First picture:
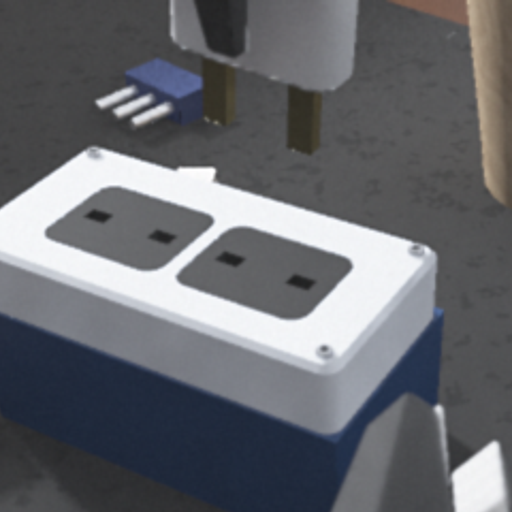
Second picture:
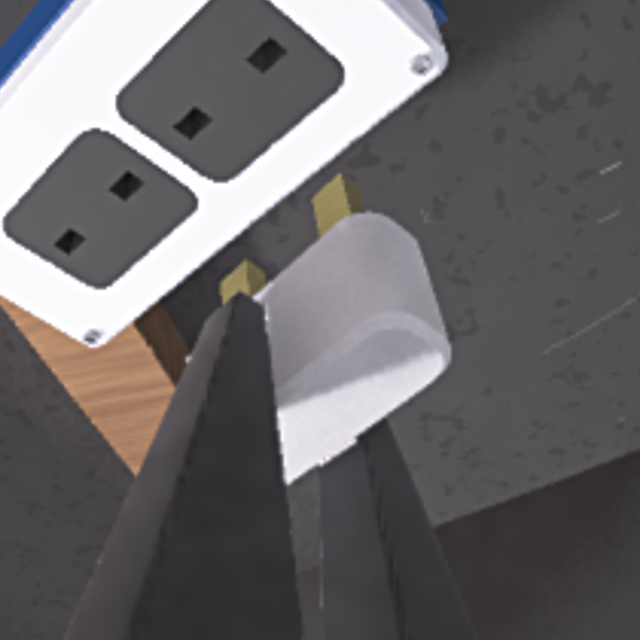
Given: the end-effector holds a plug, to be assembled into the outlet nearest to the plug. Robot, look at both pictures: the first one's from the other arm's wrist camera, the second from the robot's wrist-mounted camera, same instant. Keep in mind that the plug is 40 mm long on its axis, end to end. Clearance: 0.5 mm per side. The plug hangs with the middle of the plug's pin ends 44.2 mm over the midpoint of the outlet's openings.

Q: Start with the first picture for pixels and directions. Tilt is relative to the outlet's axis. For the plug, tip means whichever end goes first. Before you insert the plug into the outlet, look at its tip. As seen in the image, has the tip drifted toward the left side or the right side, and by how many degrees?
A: The left side, 4.1 degrees
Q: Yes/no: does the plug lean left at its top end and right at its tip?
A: no
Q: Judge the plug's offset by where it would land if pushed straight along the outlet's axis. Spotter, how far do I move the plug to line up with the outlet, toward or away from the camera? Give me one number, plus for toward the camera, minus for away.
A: -11 mm
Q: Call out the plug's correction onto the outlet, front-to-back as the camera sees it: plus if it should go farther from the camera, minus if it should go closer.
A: +11 mm
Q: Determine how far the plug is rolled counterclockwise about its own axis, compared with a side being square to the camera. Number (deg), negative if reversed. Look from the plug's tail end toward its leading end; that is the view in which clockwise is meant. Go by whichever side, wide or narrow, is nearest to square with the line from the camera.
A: -30.0
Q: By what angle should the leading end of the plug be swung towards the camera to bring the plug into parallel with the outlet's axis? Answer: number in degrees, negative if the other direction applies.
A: 3.3
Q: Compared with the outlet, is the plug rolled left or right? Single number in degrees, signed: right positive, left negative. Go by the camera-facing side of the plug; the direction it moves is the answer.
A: 1.8
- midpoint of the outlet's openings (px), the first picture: [265, 270]
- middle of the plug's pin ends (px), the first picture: [260, 134]
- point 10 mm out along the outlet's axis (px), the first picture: [263, 238]
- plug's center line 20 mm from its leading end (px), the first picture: [261, 50]
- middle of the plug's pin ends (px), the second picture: [287, 234]
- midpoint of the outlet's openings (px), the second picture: [228, 90]
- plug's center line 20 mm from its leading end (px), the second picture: [298, 317]
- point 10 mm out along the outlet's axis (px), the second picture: [227, 116]
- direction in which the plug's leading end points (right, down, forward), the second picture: [-0.02, -0.71, 0.70]
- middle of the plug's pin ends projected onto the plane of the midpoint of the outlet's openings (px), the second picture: [282, 92]
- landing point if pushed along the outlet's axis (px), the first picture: [271, 294]
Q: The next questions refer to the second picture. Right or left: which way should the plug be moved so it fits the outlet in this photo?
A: left
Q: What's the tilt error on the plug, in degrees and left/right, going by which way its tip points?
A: 3.8° left
